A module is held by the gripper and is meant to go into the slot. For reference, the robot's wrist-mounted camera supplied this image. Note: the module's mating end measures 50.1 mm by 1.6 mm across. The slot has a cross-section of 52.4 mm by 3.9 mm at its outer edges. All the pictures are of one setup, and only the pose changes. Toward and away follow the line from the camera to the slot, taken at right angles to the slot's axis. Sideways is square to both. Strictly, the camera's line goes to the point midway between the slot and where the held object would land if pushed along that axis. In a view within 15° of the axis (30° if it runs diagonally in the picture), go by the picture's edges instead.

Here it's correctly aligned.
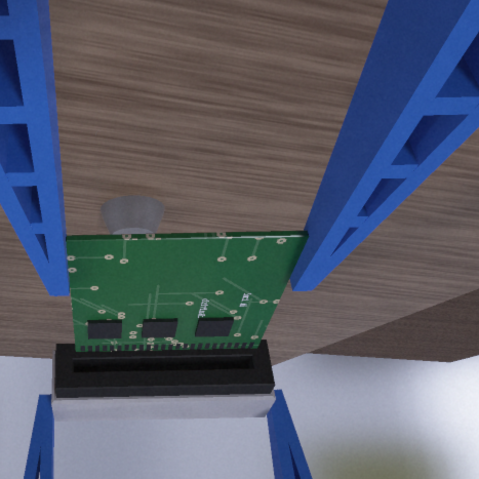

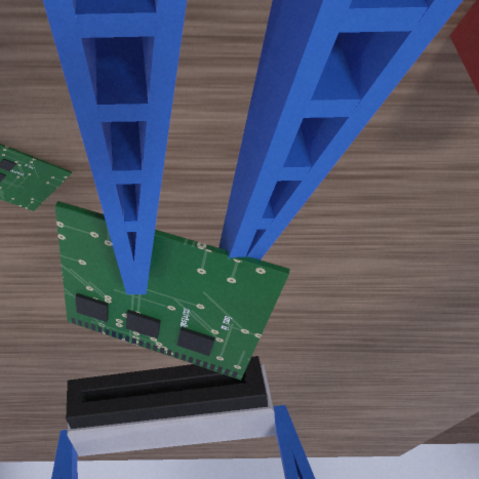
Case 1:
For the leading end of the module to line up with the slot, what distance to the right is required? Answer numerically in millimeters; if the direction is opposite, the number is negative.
-0.7
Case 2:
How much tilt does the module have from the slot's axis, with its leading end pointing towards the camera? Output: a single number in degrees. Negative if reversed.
-12
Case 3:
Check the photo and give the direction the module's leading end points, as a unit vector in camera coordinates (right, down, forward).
[0.01, 0.57, 0.82]
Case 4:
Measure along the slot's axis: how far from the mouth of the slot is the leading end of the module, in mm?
30.1 mm

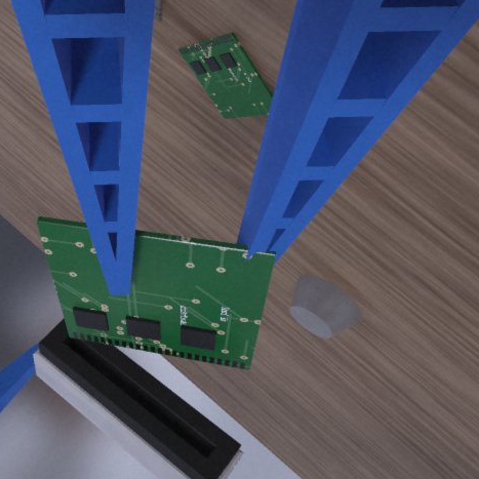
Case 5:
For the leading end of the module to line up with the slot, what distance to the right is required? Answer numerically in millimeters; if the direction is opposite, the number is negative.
-4.2
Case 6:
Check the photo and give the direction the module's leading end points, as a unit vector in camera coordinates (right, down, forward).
[0.10, 0.59, 0.80]
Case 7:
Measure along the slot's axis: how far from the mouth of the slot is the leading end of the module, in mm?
12.2 mm

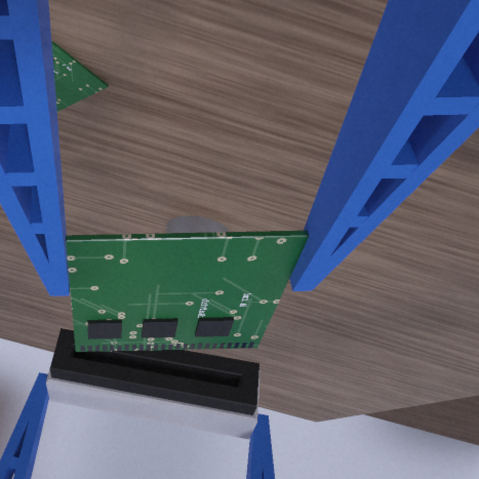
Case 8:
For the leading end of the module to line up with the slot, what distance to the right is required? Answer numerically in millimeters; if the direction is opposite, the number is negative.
-2.7
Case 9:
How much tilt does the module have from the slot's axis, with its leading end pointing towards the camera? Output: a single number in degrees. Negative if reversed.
-1
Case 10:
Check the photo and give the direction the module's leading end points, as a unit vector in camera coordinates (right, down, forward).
[0.01, 0.57, 0.82]
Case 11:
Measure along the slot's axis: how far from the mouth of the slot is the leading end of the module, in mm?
20.2 mm

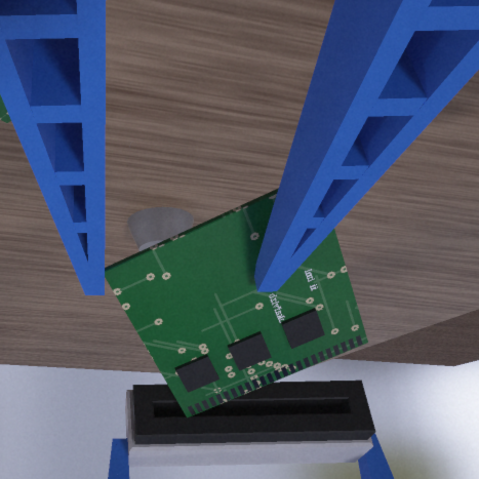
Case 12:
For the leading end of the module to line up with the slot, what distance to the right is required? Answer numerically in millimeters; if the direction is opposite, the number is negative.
-1.7
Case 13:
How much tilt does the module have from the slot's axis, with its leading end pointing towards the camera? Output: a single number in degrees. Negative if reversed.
1
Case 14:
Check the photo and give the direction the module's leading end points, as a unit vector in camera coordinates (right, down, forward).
[0.42, 0.74, 0.52]
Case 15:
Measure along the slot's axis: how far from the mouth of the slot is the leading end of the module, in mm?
8.7 mm

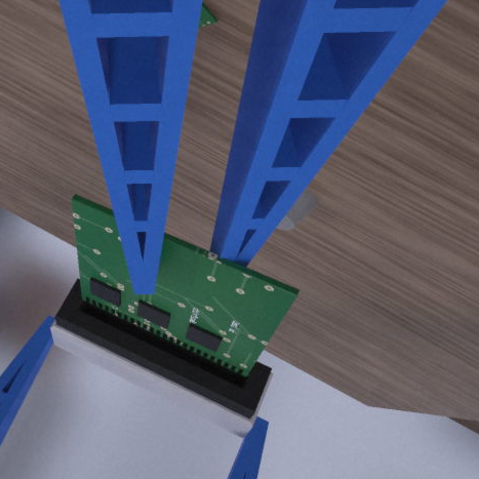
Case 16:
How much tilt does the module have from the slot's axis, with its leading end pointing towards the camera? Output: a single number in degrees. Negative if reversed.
0
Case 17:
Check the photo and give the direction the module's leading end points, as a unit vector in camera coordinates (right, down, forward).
[0.03, 0.49, 0.87]
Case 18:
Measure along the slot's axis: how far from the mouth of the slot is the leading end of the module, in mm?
7.4 mm

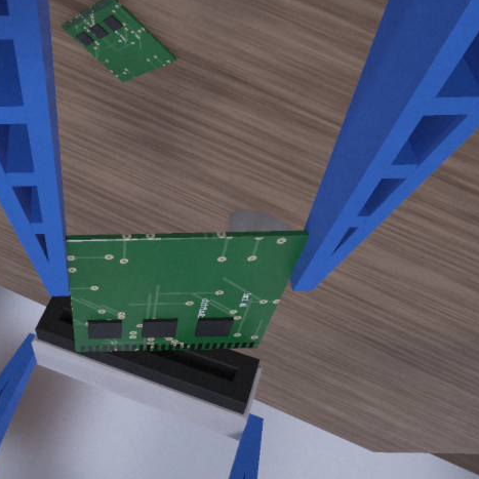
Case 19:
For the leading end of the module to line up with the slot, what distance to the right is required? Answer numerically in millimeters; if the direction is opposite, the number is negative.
-6.1
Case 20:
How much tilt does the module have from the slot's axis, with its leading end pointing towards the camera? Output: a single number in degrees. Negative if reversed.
-1
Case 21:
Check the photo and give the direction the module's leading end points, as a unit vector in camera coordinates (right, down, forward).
[0.01, 0.57, 0.82]
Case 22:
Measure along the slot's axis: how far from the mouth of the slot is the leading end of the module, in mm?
3.2 mm

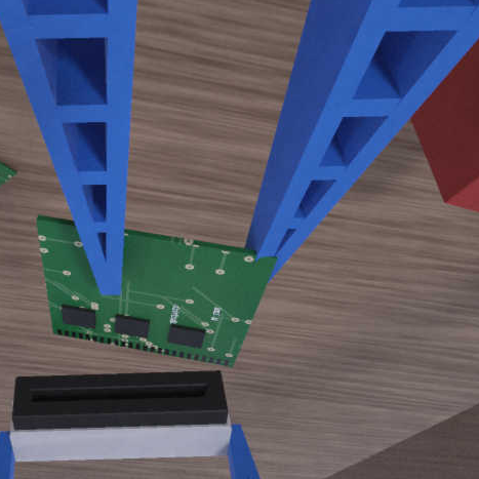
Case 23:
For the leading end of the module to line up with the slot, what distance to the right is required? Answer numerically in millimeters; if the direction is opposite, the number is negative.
-6.6
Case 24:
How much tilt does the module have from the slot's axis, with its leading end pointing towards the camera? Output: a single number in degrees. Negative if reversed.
-12
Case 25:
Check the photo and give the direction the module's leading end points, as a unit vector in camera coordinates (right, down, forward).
[0.01, 0.57, 0.82]
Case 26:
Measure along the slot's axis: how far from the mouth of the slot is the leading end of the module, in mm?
20.3 mm
